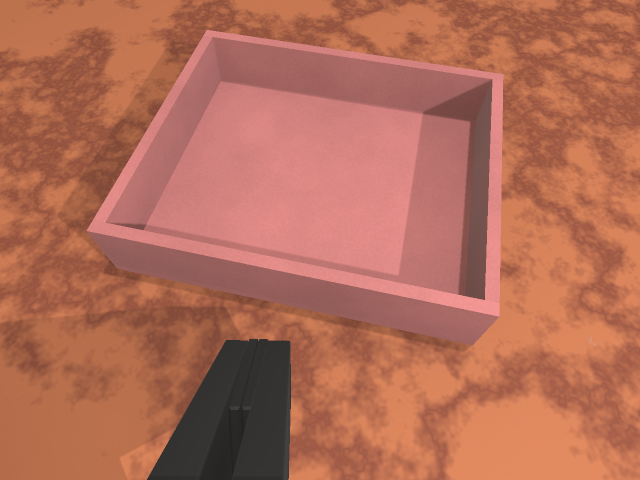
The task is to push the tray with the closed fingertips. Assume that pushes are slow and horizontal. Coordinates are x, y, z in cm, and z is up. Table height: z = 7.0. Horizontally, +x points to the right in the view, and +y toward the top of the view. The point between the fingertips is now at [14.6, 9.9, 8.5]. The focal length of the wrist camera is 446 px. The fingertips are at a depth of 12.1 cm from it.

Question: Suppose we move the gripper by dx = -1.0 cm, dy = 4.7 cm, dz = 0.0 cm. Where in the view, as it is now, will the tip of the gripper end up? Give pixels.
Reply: [240, 222]

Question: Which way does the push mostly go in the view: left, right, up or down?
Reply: up

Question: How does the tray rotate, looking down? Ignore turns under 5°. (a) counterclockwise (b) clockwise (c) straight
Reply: b
